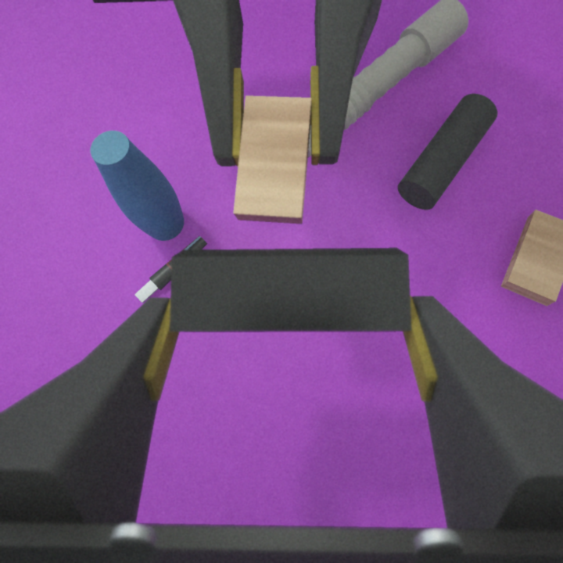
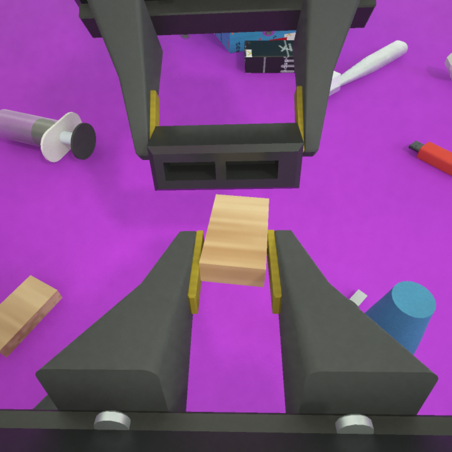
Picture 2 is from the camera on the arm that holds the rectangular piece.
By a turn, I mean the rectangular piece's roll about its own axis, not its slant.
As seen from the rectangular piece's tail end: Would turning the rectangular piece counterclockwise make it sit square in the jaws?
yes
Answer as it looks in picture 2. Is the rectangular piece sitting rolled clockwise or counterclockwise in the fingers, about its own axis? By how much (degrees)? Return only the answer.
3.1° clockwise
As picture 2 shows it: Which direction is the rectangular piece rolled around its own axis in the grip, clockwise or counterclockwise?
clockwise
